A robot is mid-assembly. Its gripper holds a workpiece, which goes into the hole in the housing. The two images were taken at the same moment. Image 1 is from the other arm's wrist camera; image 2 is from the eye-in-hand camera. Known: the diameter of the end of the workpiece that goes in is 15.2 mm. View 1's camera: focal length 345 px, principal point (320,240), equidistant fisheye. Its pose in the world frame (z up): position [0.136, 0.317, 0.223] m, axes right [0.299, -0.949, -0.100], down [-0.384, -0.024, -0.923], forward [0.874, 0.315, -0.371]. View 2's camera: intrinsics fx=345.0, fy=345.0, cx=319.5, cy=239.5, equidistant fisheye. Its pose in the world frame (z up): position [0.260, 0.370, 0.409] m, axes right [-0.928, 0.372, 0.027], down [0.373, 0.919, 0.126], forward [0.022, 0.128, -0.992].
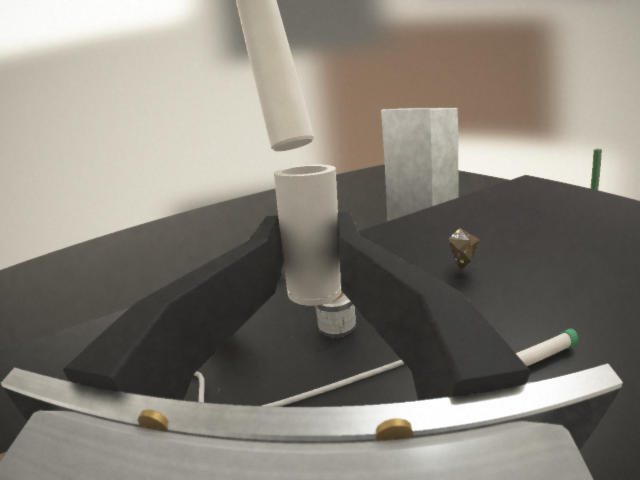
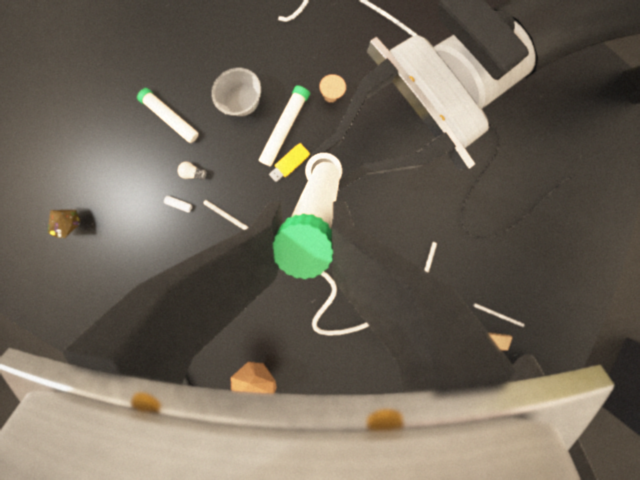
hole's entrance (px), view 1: (304,169)
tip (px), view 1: (293,145)
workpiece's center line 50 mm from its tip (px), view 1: (262,24)
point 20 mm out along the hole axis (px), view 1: (300,112)
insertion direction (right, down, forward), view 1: [0.07, 0.93, 0.37]
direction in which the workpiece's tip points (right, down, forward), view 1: [0.25, 0.96, 0.08]
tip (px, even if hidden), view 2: (326,174)
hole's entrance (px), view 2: (323,170)
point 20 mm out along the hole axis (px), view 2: (324,167)
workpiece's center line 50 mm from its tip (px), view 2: (317,202)
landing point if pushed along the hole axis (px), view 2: (326,176)
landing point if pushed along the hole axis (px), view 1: (295,170)
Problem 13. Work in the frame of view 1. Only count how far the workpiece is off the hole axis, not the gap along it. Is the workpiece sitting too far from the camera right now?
Yes
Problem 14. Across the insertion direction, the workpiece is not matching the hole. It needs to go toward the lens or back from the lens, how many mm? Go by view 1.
Toward the lens, 1.2 mm.
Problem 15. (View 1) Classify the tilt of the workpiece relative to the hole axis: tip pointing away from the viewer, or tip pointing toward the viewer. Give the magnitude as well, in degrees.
toward, 17°
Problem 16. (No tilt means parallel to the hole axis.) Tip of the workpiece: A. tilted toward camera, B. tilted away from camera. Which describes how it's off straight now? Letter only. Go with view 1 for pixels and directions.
A
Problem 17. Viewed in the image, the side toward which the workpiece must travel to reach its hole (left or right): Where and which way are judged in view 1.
Right
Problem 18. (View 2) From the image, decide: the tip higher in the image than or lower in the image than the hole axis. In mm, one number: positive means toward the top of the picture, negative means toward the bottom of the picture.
-3.2
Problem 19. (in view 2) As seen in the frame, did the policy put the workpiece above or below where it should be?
Below
